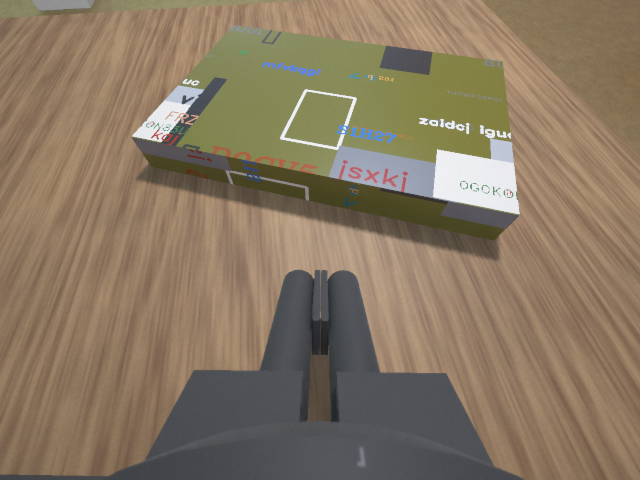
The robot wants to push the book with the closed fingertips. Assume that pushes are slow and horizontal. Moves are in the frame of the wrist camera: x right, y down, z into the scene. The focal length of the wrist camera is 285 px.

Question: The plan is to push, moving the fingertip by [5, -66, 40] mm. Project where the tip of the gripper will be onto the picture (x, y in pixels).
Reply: [329, 143]

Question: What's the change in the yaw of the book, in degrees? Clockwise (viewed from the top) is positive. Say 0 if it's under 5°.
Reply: 0
